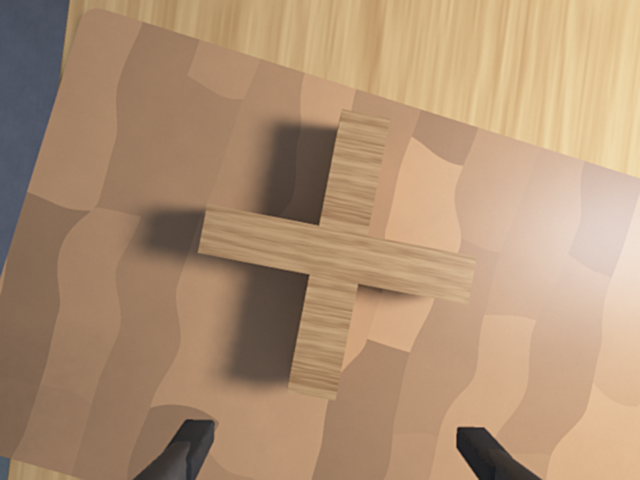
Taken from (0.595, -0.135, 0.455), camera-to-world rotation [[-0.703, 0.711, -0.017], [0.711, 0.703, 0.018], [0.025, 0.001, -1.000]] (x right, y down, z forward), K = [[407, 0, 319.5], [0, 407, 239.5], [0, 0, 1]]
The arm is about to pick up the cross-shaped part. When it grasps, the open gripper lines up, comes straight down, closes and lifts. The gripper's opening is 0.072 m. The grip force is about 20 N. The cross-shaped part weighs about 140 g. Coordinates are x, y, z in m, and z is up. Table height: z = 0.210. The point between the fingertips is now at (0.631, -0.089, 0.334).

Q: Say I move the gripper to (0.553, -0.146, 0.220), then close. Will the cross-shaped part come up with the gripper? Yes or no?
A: Yes

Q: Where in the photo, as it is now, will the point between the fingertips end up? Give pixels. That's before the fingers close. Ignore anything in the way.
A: (347, 174)
